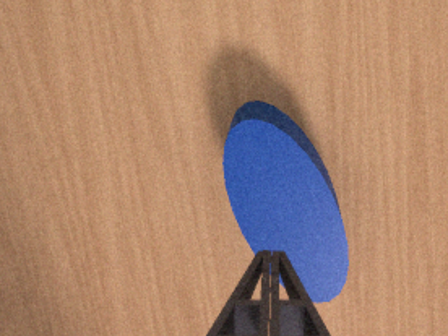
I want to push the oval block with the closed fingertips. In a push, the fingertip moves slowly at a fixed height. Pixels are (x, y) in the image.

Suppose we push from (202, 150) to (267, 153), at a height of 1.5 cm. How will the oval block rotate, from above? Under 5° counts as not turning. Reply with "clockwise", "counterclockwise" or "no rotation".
clockwise

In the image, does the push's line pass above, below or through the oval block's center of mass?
Above it

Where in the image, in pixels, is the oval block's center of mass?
(287, 200)

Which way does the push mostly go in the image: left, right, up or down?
right
